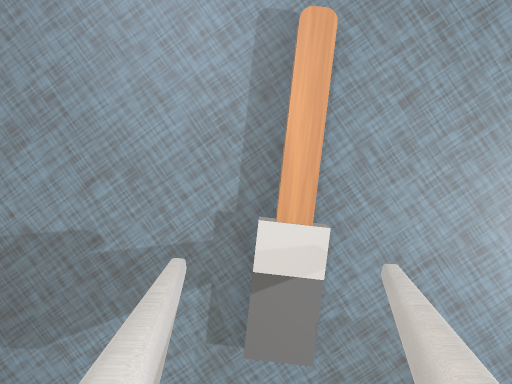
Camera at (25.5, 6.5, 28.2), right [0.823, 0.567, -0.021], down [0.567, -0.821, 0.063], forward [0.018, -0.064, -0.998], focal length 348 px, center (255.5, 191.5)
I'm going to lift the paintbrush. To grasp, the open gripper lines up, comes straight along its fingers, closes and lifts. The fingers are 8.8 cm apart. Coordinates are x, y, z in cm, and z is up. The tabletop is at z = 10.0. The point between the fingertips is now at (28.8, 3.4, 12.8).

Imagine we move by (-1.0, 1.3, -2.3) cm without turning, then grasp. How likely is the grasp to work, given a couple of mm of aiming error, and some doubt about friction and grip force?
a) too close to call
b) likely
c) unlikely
b
